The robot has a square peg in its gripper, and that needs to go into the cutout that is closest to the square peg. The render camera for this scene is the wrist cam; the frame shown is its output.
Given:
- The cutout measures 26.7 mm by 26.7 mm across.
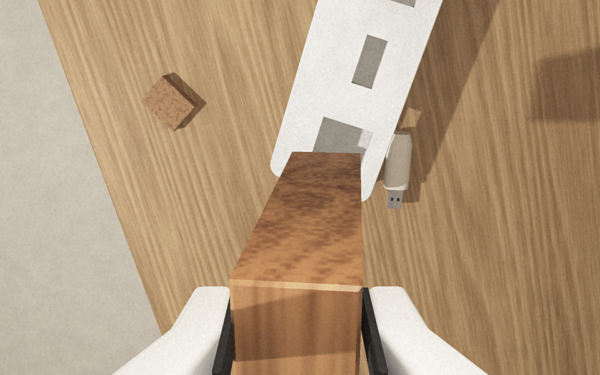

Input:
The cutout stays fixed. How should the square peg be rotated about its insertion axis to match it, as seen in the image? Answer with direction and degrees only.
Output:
clockwise 17 degrees
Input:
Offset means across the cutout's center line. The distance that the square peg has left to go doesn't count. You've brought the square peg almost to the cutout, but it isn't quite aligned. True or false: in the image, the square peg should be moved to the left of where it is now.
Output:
False
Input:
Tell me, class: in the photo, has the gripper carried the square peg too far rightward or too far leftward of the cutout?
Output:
It has carried it too far leftward.
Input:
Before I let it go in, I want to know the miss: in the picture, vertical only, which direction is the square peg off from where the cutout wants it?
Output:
Up
